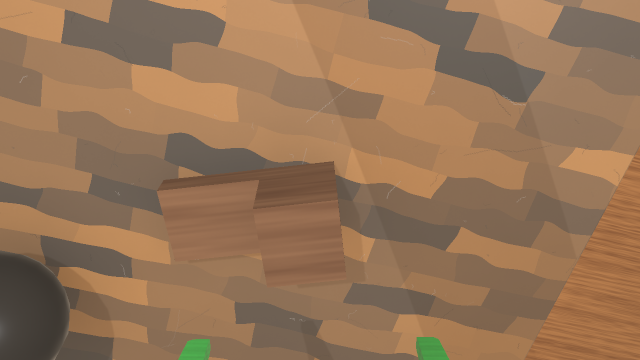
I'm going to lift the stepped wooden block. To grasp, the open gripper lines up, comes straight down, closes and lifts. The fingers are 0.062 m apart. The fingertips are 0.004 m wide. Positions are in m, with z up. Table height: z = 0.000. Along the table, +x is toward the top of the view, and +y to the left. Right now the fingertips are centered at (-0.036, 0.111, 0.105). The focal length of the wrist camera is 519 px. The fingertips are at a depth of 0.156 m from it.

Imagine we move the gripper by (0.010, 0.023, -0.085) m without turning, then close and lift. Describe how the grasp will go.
A finger hits the stepped wooden block on the way in.

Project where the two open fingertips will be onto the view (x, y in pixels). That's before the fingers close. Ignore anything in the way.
(190, 193) and (330, 192)

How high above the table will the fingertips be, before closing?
0.020 m

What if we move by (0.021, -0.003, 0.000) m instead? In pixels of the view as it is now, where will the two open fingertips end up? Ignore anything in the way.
(216, 286) and (433, 284)

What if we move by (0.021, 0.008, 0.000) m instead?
(174, 285) and (393, 283)

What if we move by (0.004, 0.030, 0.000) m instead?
(105, 333) and (315, 331)
